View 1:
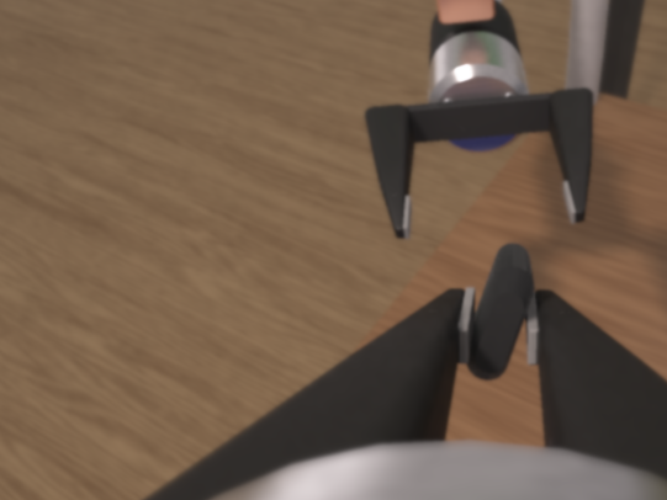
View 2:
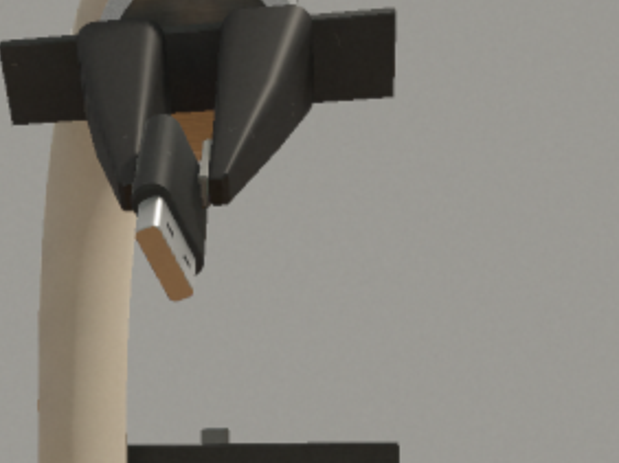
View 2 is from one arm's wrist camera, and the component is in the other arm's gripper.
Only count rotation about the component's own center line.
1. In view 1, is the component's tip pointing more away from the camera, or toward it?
Away
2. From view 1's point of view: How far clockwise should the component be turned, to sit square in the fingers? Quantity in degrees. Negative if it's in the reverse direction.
-19
